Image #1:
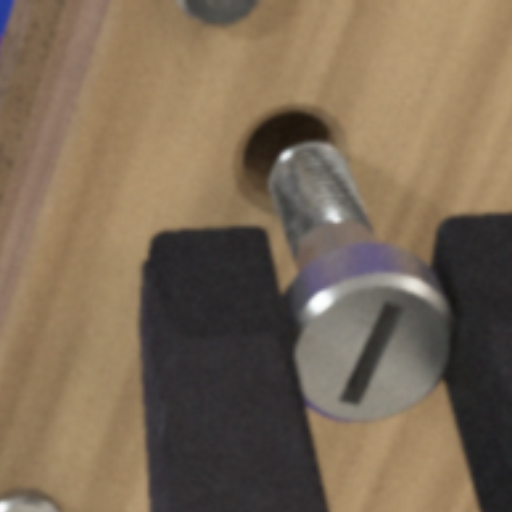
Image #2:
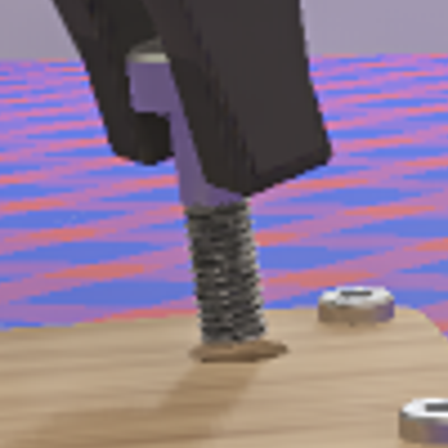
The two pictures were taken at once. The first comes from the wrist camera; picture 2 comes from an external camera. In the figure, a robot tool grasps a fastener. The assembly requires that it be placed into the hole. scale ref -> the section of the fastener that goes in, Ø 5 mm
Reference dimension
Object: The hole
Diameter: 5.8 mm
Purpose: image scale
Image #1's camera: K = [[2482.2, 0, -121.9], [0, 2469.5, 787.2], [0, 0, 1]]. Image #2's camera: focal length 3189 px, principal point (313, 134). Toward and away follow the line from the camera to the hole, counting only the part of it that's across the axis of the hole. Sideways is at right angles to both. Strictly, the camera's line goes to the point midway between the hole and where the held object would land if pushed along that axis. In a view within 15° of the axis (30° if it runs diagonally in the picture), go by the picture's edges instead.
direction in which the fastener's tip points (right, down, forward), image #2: [0.13, 0.97, 0.19]
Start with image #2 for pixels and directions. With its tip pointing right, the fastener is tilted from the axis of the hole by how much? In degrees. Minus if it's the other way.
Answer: 5
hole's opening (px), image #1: (291, 160)
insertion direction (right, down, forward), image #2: [0.04, 0.99, 0.15]
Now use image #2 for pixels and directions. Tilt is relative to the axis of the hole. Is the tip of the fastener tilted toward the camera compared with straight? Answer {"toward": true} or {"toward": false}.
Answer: {"toward": false}
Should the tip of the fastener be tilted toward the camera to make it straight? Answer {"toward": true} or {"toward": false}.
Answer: {"toward": true}
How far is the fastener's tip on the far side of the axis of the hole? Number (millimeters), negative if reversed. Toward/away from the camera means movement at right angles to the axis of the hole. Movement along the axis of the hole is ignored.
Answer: -1.1
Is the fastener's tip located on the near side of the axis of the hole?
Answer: yes
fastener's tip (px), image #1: (308, 177)
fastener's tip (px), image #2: (234, 337)
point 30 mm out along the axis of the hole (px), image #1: (391, 377)
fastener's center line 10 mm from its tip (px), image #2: (215, 197)
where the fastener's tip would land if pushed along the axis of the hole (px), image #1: (305, 169)
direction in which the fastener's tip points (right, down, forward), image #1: [-0.03, -0.65, 0.76]
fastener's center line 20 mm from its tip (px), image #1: (368, 345)
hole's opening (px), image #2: (238, 351)
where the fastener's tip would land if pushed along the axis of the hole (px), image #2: (235, 355)
